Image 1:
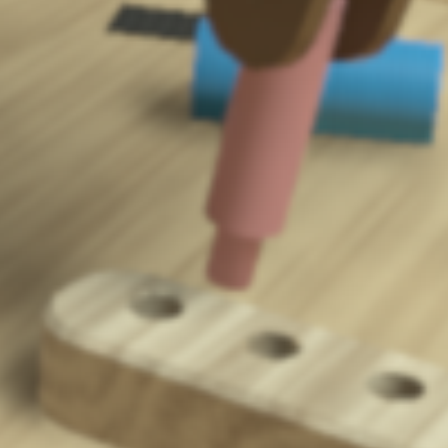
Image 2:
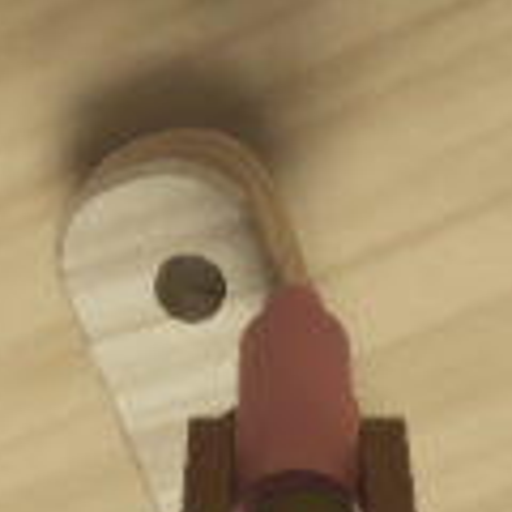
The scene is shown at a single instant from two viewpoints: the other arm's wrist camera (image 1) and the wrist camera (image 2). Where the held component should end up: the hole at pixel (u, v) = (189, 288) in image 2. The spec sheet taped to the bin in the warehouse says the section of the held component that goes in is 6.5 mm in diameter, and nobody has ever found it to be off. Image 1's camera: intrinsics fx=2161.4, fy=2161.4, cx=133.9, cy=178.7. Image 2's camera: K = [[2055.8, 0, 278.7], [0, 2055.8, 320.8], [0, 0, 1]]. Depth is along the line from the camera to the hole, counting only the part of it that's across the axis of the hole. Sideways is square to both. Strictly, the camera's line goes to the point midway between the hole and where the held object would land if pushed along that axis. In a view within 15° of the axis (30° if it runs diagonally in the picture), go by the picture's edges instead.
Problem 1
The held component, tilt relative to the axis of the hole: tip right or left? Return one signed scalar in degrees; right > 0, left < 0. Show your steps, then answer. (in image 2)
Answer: Tip at [293, 312]
30 mm back along its center line: [296, 460]
If it were straight, that would be at [253, 428]
The difference has a component of 51.4 px right
At about 11.68 px/mm, that's 51.4 / 11.68 = 4.4 mm
Its rear end leans asin(4.4 / 30) = 8° that way, so its tip points left
Answer: -8
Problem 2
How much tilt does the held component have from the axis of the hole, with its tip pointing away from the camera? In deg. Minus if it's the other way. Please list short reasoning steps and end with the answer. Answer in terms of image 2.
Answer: Tip at [293, 312]
30 mm back along its center line: [296, 460]
If it were straight, that would be at [253, 428]
The difference has a component of 14.6 px away from the camera
At about 10.69 px/mm, that's 14.6 / 10.69 = 1.4 mm
Its rear end leans asin(1.4 / 30) = 3° that way, so its tip points toward the camera
Answer: -3
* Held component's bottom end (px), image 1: [227, 279]
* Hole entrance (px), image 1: [156, 306]
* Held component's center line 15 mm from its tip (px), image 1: [254, 178]
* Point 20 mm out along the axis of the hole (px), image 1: [166, 165]
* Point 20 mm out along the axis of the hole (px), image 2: [154, 358]
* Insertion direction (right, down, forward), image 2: [0.12, -0.33, 0.93]
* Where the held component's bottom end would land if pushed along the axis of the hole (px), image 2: [295, 306]
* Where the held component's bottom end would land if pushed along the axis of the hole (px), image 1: [226, 291]
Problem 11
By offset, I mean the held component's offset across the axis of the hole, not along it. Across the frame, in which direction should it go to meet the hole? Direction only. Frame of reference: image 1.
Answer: left
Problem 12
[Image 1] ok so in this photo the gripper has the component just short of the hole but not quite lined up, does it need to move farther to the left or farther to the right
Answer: farther to the left
